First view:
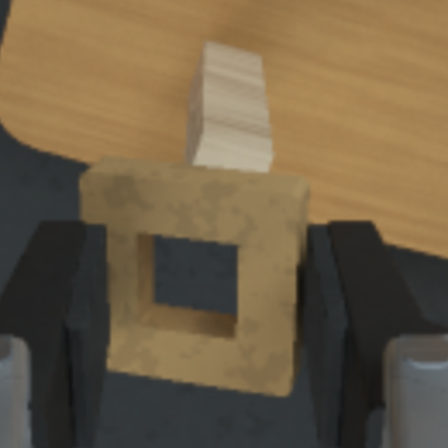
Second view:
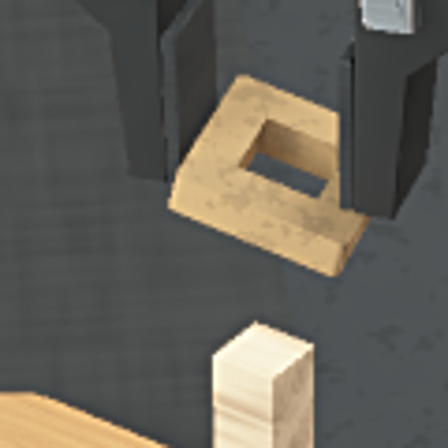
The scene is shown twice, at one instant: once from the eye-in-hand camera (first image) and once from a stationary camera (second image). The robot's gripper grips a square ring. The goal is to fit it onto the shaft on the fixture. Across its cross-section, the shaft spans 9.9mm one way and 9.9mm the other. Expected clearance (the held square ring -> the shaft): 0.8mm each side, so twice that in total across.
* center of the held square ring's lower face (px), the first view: [201, 265]
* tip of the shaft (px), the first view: [227, 178]
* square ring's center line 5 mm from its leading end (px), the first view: [188, 283]
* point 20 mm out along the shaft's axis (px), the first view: [229, 247]
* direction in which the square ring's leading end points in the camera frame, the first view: [0.27, -0.24, 0.93]
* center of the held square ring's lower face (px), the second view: [282, 192]
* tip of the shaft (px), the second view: [263, 351]
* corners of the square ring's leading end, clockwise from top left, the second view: [230, 106], [395, 175], [335, 280], [165, 209]
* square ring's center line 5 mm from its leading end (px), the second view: [290, 163]
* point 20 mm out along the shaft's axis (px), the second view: [262, 225]
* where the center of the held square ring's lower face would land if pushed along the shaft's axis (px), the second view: [283, 359]
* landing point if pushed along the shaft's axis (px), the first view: [203, 171]
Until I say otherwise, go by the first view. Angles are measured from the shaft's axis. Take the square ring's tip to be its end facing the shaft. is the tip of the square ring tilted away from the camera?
yes
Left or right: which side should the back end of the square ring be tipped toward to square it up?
Right
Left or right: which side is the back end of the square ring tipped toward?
Left
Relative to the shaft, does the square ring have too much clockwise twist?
No.
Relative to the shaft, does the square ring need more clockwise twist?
Yes.
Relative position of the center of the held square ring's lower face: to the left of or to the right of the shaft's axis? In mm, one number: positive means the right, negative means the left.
-3.2
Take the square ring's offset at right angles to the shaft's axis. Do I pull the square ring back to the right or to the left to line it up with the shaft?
right
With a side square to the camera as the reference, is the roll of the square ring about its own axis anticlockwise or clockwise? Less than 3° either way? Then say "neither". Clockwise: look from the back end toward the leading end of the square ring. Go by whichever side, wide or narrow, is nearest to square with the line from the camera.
anticlockwise
